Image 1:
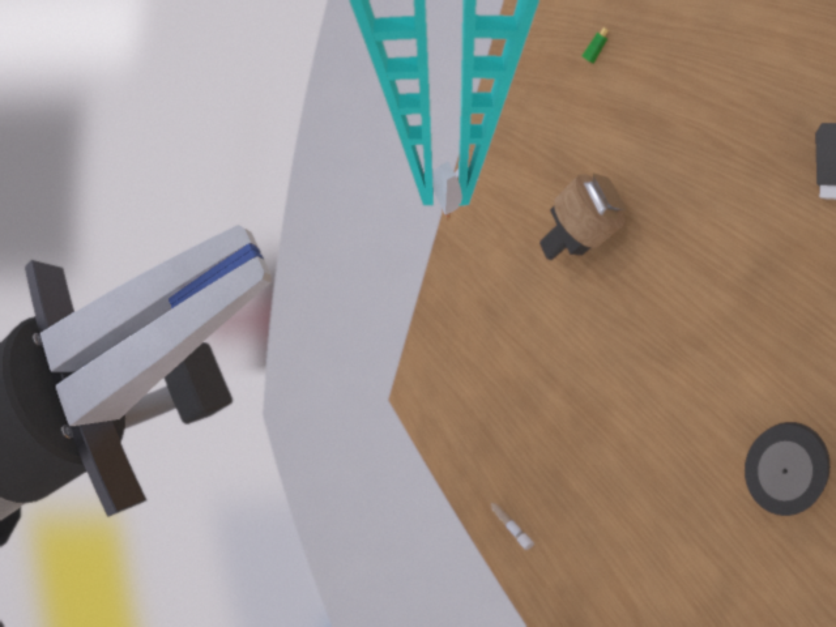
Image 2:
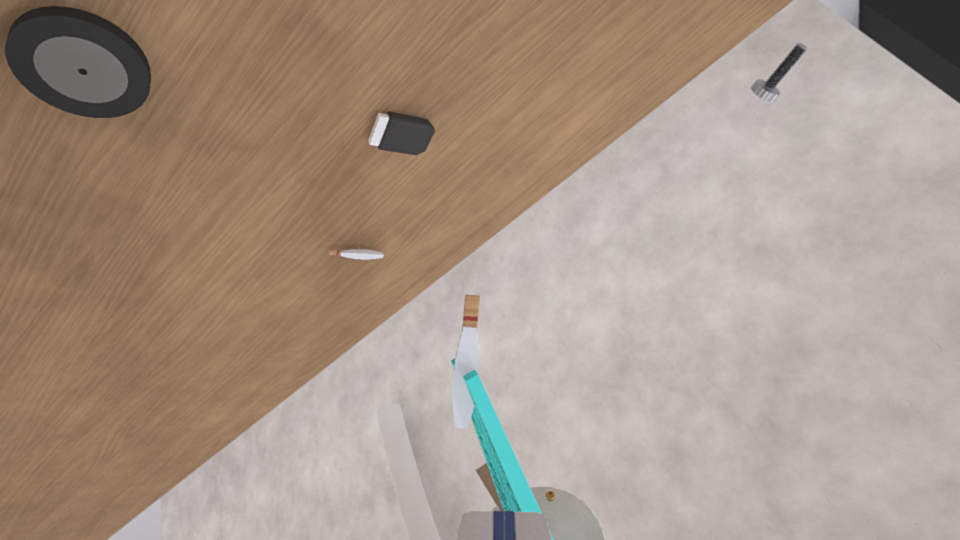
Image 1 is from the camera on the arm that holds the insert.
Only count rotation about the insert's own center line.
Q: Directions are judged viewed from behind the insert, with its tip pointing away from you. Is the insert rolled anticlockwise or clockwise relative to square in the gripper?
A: anticlockwise

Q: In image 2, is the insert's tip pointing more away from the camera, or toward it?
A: toward

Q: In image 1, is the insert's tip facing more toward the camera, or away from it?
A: away

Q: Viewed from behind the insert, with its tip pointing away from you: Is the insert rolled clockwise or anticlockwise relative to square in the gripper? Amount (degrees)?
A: anticlockwise, 26°

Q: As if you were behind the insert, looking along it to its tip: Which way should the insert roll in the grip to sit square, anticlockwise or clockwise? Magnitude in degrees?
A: clockwise, 26°
